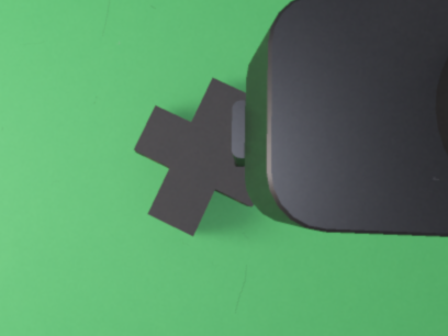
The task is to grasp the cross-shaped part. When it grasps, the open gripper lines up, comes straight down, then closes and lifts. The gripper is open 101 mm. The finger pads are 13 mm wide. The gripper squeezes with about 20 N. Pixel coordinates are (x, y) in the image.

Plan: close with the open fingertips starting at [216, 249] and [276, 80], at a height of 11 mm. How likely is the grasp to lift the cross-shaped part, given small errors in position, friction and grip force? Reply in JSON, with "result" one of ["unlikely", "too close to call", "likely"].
{"result": "likely"}
